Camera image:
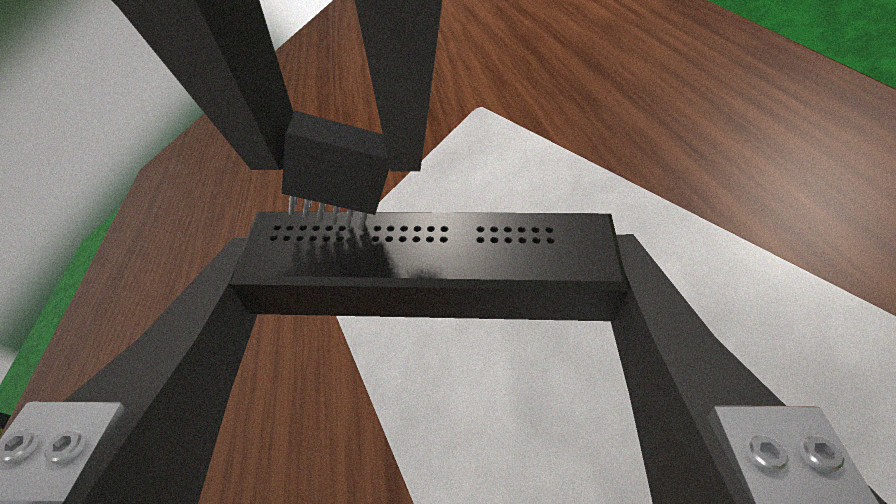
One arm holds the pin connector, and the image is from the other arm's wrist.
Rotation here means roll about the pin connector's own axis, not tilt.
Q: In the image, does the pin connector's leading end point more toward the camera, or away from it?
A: Away
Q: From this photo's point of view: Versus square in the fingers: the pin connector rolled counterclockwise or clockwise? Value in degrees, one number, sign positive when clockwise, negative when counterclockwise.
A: -2
